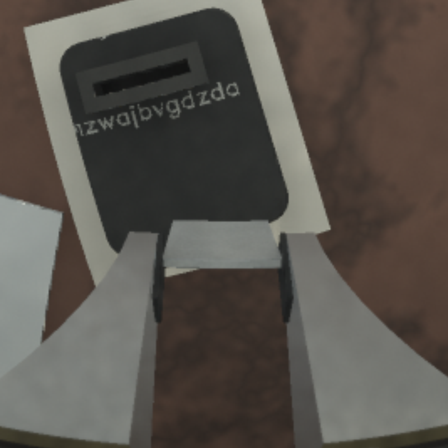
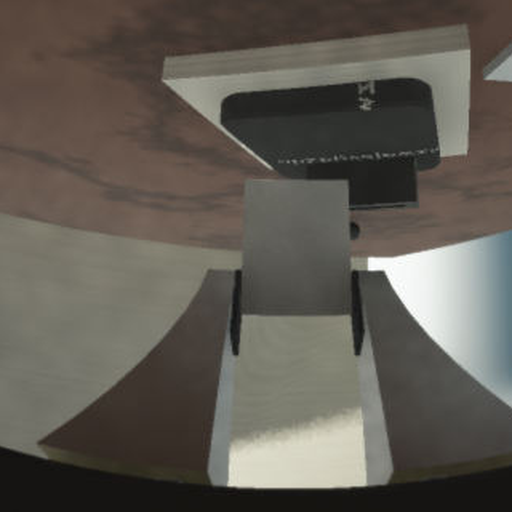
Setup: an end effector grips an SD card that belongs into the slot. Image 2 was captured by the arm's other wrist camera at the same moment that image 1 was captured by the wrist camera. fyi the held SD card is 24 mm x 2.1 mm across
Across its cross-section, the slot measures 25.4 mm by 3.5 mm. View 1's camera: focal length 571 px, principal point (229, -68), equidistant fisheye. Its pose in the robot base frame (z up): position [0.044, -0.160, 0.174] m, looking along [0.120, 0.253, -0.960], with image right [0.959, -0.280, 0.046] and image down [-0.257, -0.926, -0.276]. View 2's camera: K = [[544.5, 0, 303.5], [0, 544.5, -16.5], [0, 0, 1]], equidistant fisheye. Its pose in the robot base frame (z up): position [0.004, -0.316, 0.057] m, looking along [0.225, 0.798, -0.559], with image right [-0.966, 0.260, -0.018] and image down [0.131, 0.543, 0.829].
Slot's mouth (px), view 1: (141, 78)
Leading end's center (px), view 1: (220, 224)
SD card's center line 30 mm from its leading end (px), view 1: (222, 261)
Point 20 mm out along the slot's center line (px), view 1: (131, 75)
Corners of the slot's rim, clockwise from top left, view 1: (92, 83), (187, 58), (190, 71), (95, 96)
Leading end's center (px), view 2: (296, 180)
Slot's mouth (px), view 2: (363, 208)
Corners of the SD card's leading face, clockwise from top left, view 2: (244, 178), (348, 179), (347, 181), (245, 181)
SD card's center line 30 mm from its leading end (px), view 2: (296, 307)
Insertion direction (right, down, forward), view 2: [0.02, -0.83, 0.56]
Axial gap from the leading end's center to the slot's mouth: 0.4 mm
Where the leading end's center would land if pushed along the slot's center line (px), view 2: (296, 179)
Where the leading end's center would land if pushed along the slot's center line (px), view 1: (220, 224)
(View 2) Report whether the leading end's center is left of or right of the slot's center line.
Left
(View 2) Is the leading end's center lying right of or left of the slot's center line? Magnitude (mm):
Left, 17.5 mm
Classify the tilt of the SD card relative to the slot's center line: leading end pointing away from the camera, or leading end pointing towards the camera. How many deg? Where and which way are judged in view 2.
Away, 2°
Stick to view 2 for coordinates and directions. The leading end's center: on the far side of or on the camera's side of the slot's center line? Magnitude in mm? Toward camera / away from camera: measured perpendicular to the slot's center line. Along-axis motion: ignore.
Camera's side, 39.5 mm
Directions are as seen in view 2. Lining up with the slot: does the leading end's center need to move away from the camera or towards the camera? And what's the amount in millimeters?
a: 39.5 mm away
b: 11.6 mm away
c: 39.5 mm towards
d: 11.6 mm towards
a
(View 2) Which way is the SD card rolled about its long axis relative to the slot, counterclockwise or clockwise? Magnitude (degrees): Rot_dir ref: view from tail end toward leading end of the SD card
Clockwise, 17°
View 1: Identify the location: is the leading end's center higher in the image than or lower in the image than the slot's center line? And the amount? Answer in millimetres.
Lower, 38.1 mm
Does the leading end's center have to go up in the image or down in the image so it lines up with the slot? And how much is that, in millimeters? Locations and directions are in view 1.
Up, 38.1 mm
